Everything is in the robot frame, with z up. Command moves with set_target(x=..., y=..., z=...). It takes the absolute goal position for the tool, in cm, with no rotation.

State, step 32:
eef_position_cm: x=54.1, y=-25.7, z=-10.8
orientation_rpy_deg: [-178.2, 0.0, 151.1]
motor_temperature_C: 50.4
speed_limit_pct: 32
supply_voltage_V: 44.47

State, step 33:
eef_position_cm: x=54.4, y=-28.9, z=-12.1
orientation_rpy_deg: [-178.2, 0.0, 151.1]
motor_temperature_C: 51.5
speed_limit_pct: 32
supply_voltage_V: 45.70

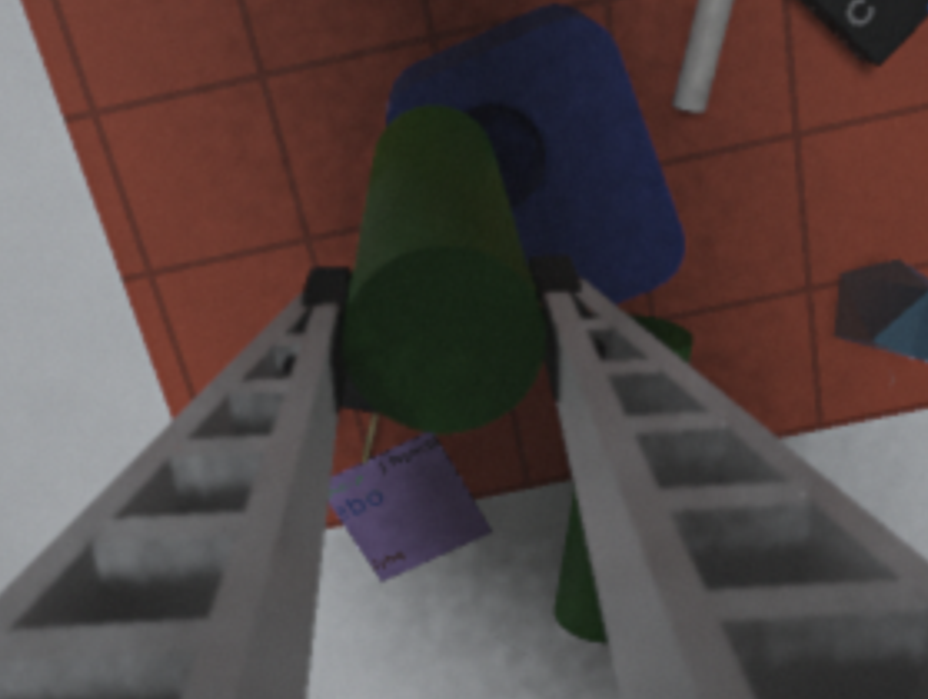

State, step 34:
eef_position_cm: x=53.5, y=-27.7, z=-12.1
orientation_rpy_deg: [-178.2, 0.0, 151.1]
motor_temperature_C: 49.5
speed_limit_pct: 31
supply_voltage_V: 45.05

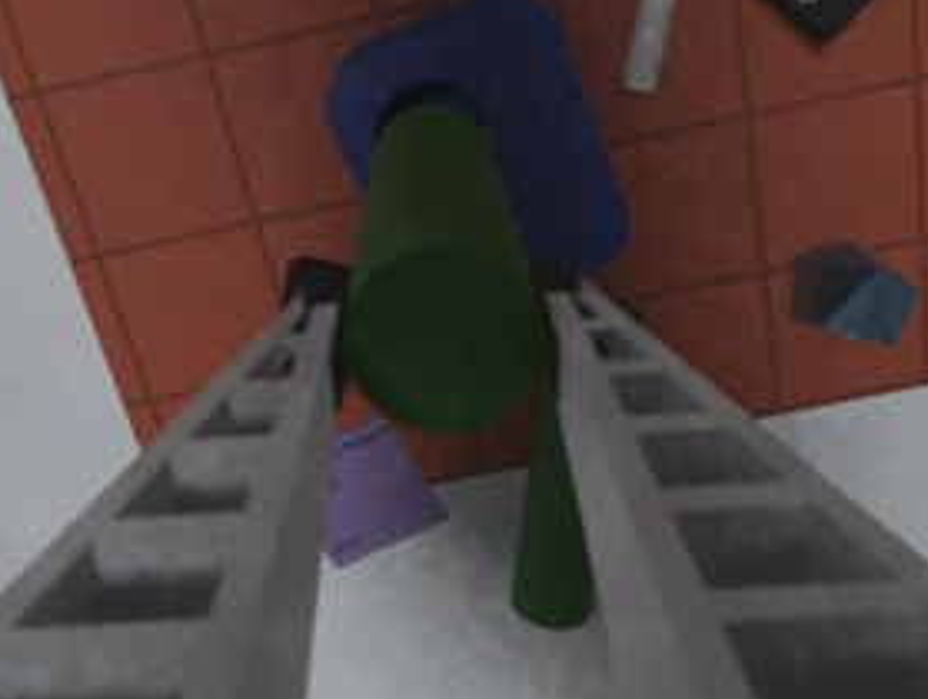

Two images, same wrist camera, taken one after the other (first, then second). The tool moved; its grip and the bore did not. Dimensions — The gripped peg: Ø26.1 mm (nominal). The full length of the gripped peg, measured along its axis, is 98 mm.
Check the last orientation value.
[-178.2, 0.0, 151.1]
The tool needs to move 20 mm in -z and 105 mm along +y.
set_target(x=53.5, y=-17.2, z=-14.1)
